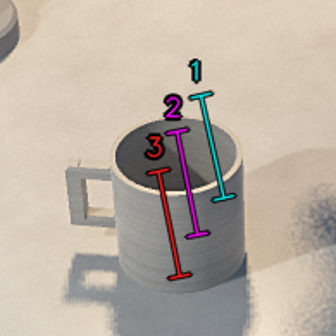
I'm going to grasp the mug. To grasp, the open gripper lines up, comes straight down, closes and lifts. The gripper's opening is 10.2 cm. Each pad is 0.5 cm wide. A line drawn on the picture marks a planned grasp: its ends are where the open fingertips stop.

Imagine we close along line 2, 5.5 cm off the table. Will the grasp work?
Yes
